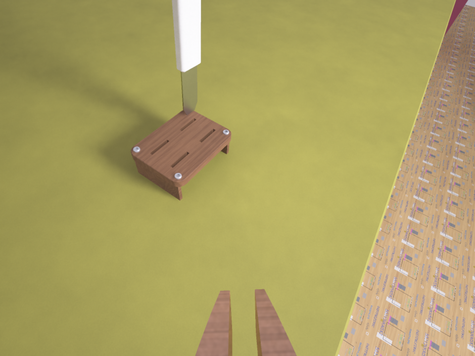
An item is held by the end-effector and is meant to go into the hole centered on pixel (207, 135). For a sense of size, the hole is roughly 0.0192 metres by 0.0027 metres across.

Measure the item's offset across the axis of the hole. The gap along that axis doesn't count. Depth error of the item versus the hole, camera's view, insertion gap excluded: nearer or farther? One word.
farther
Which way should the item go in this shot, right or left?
It should go right.
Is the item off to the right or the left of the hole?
It's off to the left.
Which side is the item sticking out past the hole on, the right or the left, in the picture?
left
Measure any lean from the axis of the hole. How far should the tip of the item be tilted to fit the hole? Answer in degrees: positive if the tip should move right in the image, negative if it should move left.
+2°
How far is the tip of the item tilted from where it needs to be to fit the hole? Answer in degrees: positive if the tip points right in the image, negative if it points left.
-2°
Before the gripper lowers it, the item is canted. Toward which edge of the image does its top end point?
Right
